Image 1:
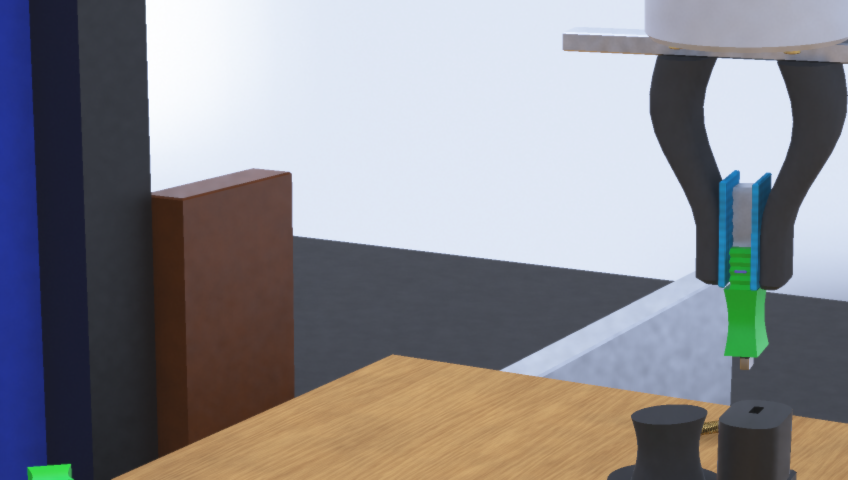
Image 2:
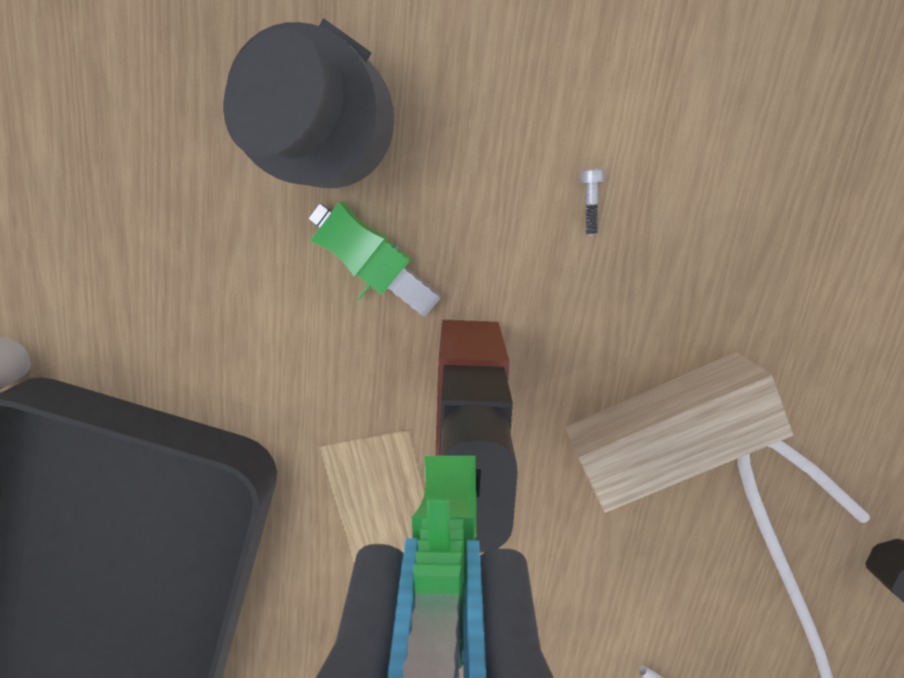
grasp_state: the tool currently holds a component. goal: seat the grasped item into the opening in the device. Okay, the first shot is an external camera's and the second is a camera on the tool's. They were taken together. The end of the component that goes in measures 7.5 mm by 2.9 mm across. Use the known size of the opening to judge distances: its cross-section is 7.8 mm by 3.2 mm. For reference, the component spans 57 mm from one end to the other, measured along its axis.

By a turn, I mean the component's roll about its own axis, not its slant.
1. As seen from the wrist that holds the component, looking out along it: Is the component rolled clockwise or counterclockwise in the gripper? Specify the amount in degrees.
Counterclockwise, 3°

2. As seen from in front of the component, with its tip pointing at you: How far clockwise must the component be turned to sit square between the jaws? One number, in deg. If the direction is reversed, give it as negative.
-3
